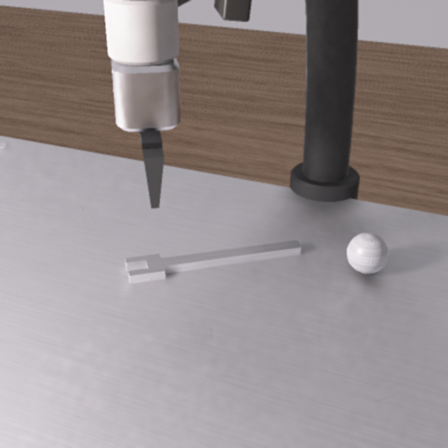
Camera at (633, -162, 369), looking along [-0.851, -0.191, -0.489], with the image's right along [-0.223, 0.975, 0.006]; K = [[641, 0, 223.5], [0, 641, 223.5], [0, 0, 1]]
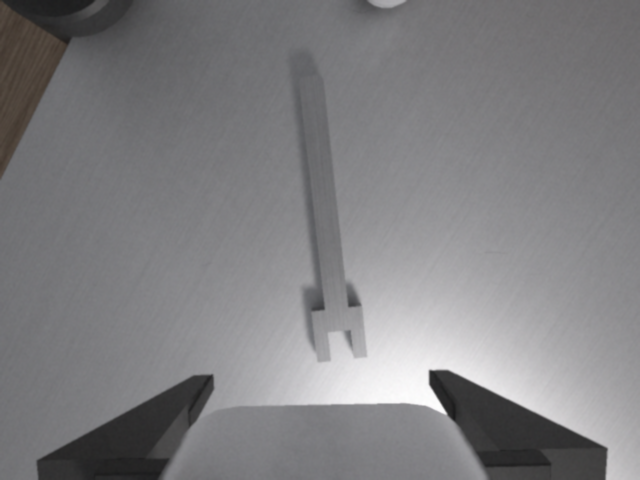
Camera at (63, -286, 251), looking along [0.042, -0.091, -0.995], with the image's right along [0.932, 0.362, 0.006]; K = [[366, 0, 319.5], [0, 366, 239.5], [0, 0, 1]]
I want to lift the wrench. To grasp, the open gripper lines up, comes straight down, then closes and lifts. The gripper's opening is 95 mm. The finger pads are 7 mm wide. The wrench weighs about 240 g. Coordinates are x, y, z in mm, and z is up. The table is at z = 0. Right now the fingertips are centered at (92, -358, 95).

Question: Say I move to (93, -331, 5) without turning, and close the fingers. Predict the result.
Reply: It's held firmly, and lifts cleanly.

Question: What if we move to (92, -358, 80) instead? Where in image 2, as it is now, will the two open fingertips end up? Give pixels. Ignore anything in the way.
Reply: (223, 366) and (419, 362)

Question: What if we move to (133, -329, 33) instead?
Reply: (321, 313) and (477, 309)

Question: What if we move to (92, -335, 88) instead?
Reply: (234, 329) and (442, 325)

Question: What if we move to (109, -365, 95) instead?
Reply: (244, 408) and (456, 404)

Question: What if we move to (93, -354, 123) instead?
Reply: (197, 408) and (456, 403)

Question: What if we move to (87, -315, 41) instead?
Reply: (256, 266) and (420, 263)

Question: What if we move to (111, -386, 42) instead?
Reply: (253, 390) and (411, 387)

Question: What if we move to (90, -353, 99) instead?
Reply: (210, 374) and (429, 369)
